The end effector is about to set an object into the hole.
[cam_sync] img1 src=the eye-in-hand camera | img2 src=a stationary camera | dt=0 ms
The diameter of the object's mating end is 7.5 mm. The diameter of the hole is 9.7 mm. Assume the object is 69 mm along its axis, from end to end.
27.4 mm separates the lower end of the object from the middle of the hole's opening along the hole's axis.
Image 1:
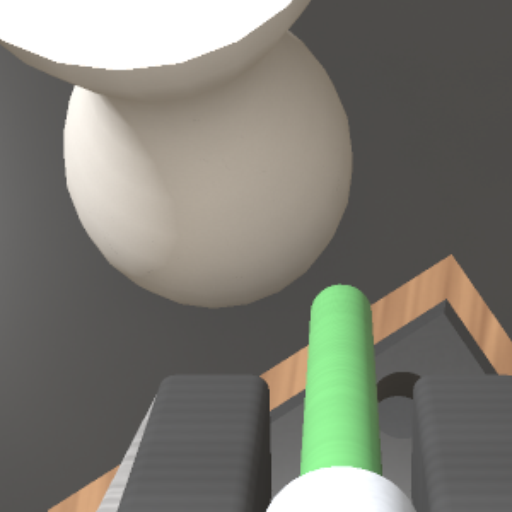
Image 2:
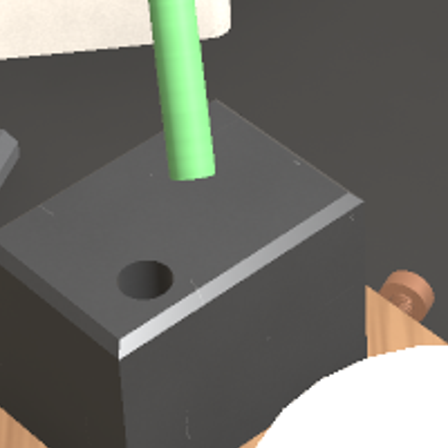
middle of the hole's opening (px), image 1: (403, 405)
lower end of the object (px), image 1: (341, 313)
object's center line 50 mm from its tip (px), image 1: (341, 490)
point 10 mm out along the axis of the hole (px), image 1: (406, 391)
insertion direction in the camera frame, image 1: [0.00, 0.16, 0.99]
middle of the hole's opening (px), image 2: (145, 279)
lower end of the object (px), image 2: (192, 175)
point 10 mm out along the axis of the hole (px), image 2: (141, 236)
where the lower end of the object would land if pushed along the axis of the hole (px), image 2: (200, 297)
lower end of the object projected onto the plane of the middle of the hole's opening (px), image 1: (342, 362)
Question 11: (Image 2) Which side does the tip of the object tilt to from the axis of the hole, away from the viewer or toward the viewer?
toward
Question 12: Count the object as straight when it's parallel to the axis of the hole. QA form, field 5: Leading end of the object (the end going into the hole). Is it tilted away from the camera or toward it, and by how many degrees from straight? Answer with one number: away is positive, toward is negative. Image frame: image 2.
-32.7°
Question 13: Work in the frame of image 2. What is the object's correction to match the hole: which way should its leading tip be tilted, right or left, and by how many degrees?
Left, 2.7 degrees
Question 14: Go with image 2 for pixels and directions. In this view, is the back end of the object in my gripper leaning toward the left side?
Yes
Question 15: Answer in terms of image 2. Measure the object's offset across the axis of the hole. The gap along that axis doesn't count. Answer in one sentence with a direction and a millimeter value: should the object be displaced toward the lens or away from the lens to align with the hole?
It should be displaced 5.4 mm away from the lens.
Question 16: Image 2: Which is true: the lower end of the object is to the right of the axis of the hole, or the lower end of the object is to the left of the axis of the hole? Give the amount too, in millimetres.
right, 9.1 mm
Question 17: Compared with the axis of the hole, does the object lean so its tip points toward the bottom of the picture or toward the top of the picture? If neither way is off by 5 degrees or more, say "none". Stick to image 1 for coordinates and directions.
up
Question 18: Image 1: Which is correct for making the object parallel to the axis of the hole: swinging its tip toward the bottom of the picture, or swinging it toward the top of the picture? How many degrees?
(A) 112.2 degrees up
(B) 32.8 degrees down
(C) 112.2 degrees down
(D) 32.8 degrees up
B
